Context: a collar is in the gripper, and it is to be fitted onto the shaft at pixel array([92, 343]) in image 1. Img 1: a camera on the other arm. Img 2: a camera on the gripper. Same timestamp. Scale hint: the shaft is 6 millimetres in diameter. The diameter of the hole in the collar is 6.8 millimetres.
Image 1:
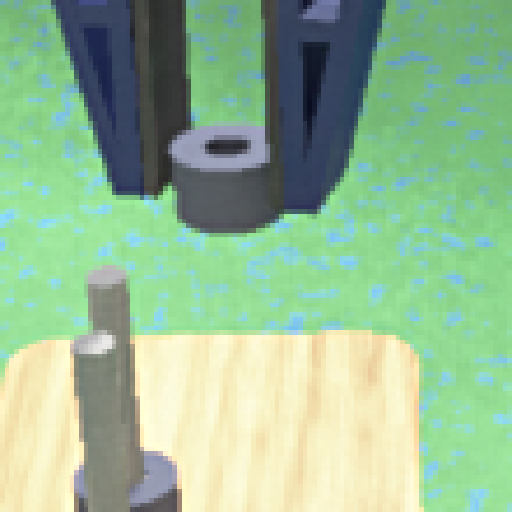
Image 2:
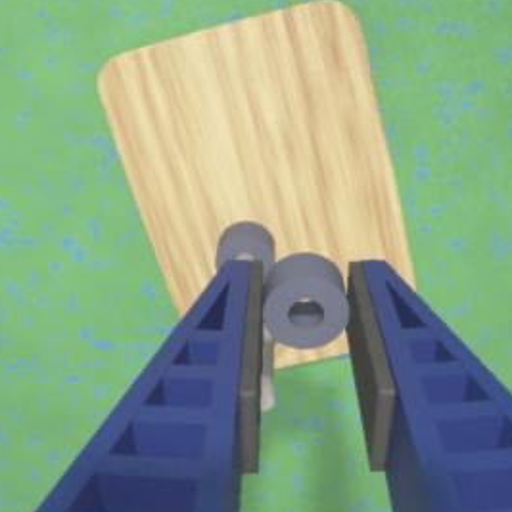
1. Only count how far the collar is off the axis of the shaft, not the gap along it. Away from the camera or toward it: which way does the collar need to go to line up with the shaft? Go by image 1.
toward
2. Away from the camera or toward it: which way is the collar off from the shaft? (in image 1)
away
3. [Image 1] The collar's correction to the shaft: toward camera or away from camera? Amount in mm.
Toward camera, 28 mm.
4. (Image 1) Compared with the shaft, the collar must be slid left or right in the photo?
Left
